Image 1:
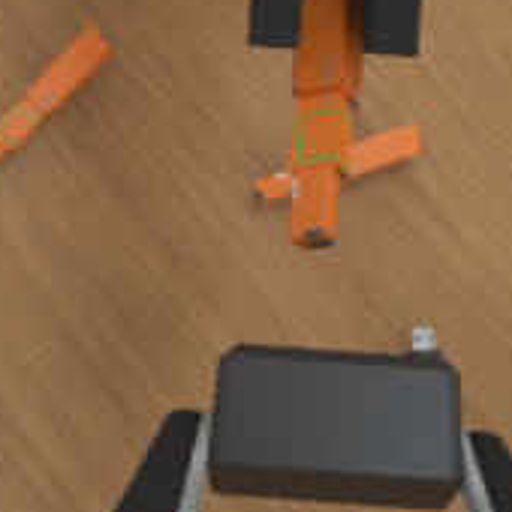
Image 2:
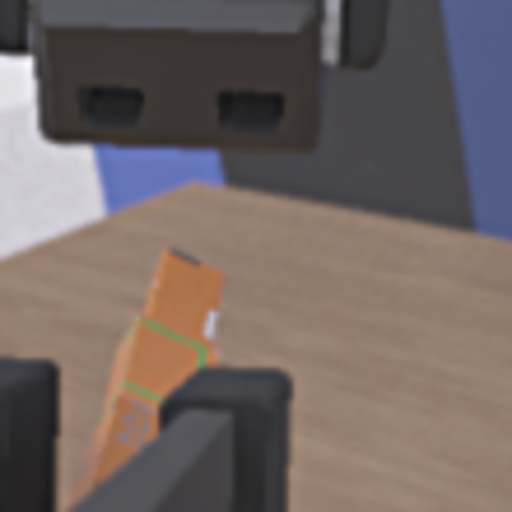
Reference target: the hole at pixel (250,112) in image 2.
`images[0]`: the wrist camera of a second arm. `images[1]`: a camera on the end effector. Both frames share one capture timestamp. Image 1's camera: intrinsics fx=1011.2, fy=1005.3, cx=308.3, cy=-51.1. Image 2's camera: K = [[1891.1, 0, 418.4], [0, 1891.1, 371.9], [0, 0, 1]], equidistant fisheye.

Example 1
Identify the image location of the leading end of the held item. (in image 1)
(312, 242)
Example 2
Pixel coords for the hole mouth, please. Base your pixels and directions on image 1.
(274, 369)
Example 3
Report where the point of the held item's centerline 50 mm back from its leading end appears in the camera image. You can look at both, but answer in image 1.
(333, 4)
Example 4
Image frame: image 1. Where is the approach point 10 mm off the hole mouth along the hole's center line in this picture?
(279, 302)
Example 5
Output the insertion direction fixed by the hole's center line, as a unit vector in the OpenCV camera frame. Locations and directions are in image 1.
[-0.06, 0.77, -0.63]
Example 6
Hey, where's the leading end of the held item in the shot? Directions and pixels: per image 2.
(188, 275)
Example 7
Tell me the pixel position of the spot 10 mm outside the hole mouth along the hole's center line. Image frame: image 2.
(241, 160)
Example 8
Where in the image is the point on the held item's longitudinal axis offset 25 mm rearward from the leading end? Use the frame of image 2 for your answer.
(150, 427)
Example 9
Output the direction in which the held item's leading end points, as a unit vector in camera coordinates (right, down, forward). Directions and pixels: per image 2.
[0.06, -0.64, 0.77]
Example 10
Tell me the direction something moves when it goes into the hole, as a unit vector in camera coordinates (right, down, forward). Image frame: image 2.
[0.03, -0.64, 0.77]
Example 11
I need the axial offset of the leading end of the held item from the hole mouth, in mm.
22.9 mm
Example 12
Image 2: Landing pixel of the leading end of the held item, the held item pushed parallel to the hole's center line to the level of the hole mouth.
(212, 158)
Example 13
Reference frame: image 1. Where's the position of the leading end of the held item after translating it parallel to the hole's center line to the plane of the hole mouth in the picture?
(303, 384)
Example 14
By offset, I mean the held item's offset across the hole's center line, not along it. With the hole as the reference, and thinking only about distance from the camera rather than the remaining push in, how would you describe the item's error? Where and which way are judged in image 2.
Further from the camera than the target
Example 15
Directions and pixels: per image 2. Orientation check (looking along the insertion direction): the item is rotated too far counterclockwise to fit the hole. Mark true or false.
False
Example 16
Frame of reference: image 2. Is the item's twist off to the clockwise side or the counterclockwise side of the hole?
clockwise
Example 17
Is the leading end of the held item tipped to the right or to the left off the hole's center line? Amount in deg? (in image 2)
Right, 2 deg
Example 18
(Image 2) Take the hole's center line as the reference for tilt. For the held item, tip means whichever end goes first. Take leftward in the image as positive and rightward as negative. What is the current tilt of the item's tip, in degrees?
-2°
